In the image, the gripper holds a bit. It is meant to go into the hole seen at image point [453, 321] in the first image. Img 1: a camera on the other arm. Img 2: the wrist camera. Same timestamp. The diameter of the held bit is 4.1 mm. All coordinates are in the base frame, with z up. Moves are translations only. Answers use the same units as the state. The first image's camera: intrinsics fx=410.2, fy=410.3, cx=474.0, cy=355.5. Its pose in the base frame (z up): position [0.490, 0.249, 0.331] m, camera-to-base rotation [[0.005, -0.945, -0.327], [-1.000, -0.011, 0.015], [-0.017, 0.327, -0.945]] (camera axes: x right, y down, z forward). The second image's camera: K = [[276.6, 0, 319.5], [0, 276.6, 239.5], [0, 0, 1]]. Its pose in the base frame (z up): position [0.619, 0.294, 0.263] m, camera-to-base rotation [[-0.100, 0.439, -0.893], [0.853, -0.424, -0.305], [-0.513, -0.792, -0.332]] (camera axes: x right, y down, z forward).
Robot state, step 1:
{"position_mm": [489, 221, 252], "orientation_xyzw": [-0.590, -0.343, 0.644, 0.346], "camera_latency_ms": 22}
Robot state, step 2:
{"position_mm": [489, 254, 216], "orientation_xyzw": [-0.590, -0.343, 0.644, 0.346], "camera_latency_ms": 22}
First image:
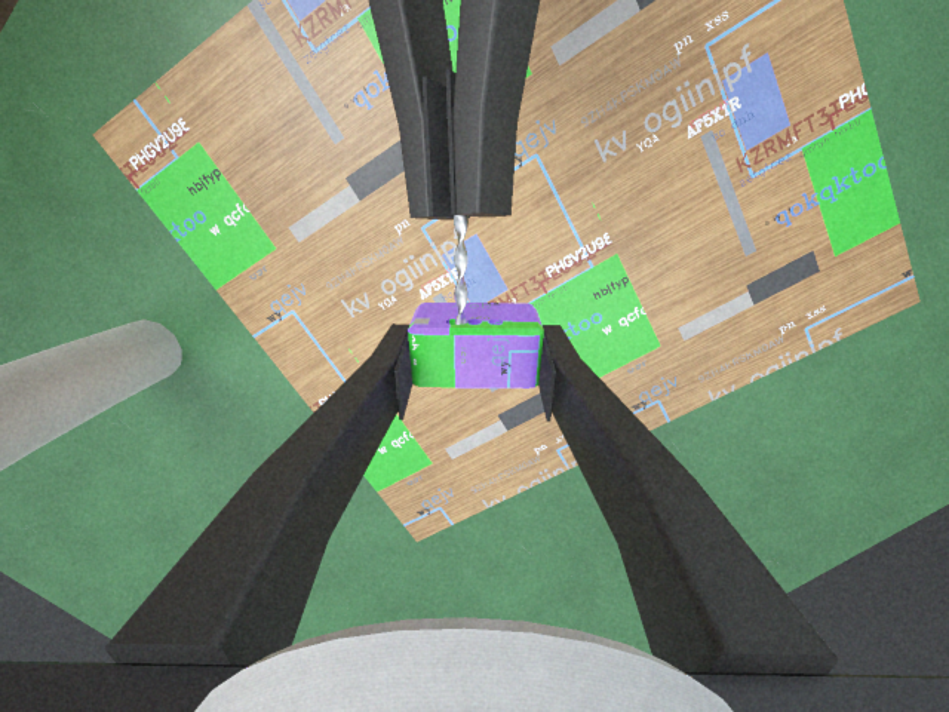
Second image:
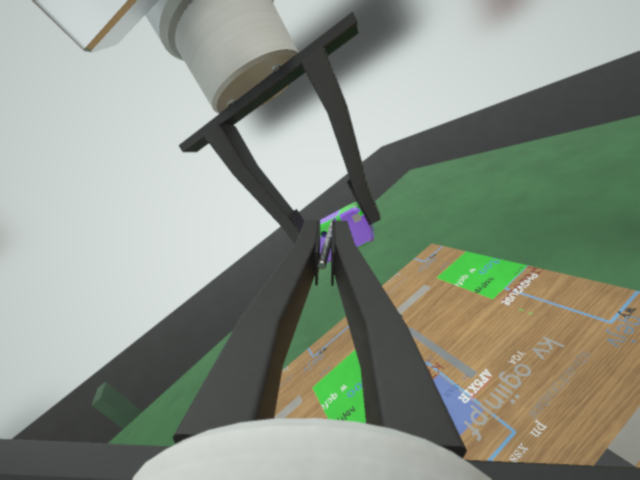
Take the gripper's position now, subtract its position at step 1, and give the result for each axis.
[0, 33, -36]

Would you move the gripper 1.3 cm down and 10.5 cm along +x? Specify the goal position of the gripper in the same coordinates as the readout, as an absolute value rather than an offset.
[594, 254, 203]

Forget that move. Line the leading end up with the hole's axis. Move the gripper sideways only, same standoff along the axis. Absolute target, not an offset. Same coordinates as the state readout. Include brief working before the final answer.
Now at [489, 254, 216]
Move by [1, 3, -5]
x: 489 + 1 = 490
y: 254 + 3 = 257
z: 216 - 5 = 211
So: [490, 257, 211]
